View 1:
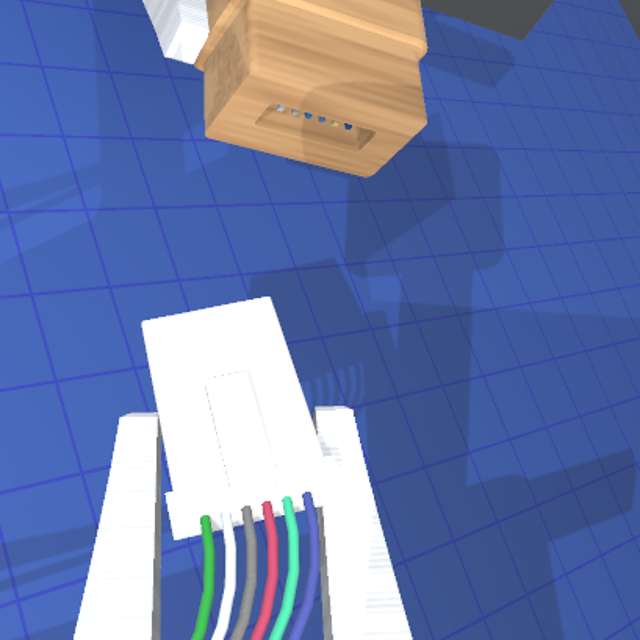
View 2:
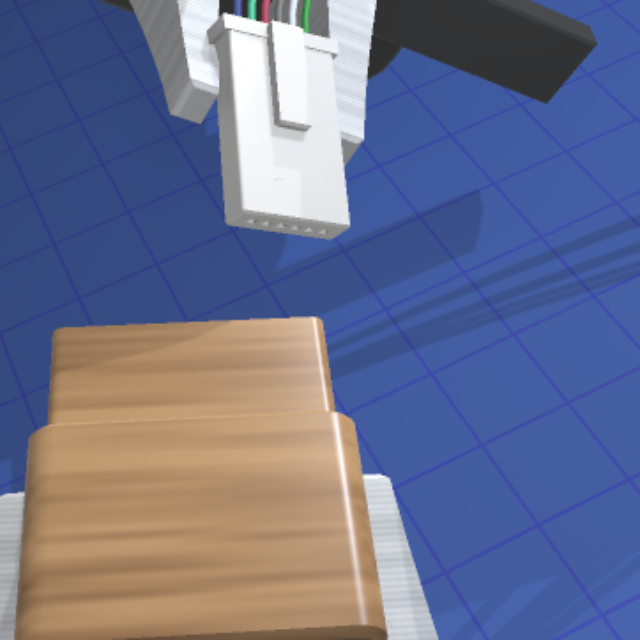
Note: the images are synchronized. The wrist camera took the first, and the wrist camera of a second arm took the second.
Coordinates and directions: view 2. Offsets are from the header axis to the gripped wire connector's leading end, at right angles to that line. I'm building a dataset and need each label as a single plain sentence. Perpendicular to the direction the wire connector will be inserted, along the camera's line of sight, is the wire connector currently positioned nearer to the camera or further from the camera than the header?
It is positioned further from the camera.

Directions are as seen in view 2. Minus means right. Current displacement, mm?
-11.9 mm

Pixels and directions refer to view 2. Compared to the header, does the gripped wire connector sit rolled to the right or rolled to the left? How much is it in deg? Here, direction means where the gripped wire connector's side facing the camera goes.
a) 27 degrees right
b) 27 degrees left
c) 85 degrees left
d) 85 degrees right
a

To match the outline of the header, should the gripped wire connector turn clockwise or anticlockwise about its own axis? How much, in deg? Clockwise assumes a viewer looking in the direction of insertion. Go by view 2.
27 degrees clockwise

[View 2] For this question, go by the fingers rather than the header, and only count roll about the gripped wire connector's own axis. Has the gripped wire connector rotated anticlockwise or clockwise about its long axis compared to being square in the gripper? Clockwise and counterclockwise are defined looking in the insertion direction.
anticlockwise

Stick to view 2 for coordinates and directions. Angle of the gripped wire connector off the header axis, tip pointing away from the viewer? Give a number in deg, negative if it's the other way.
23

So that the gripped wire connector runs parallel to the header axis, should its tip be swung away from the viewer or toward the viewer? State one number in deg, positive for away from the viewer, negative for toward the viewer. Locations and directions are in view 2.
-23

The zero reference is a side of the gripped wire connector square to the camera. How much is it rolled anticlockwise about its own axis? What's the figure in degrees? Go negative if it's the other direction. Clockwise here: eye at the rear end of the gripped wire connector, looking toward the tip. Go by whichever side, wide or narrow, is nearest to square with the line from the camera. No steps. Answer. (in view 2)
33
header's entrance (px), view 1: (316,128)
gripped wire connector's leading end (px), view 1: (207,320)
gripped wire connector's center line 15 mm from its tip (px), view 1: (233,420)
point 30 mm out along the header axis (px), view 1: (333,344)
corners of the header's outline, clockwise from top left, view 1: (271,102), (377,132), (357,152), (253,124)
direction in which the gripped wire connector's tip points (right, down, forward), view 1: [-0.24, -0.62, 0.74]
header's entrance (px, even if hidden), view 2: (190,370)
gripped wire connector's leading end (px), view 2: (289,226)
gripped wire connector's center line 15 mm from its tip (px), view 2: (278,113)
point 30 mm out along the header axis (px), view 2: (181,163)
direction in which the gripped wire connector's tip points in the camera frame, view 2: [0.07, 0.94, -0.32]
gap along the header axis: 26.1 mm
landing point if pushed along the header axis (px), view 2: (311,406)
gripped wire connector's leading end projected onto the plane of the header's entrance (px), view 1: (205,135)

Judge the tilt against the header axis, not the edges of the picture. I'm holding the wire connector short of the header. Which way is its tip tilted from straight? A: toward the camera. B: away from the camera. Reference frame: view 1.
B

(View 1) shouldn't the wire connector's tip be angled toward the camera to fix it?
yes
